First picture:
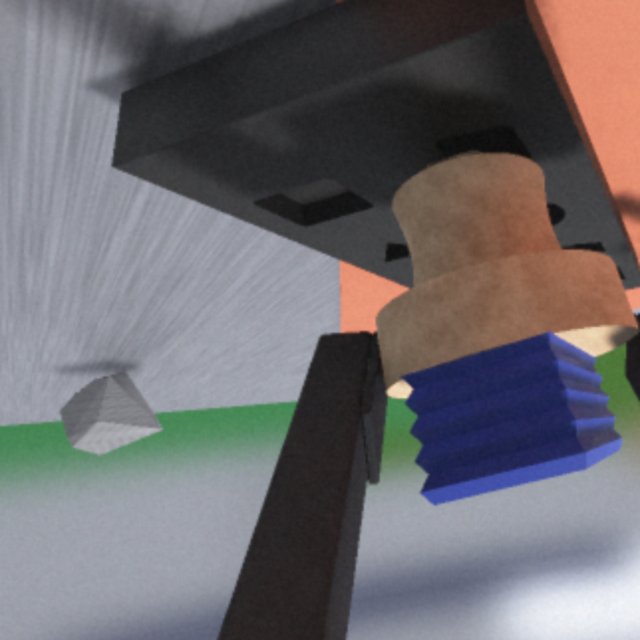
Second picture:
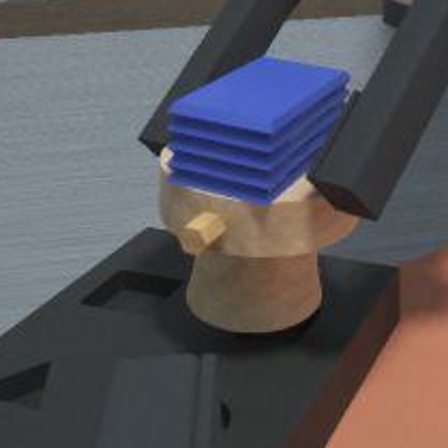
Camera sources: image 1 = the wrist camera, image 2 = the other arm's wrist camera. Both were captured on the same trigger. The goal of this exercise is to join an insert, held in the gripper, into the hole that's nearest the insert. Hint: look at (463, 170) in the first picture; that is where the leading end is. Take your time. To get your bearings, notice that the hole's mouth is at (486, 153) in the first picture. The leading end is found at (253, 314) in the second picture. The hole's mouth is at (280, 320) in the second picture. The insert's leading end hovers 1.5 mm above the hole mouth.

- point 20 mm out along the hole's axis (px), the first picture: (502, 237)
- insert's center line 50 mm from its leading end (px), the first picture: (523, 399)
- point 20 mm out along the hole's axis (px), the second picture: (278, 249)
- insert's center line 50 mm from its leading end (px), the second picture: (264, 134)
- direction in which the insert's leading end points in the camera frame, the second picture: [-0.06, 0.95, 0.31]
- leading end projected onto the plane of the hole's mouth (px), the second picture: (253, 319)
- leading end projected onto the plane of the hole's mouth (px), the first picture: (462, 165)

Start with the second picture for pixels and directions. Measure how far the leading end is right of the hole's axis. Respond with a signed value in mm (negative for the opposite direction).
-7.1

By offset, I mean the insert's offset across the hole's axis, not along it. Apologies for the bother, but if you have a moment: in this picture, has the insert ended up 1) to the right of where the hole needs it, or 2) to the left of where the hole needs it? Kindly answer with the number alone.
2

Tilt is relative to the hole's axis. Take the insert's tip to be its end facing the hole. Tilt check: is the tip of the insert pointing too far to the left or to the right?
left

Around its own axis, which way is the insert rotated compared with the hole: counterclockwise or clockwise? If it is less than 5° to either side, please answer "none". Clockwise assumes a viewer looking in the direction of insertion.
none

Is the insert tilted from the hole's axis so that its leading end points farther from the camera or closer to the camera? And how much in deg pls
farther, 2°
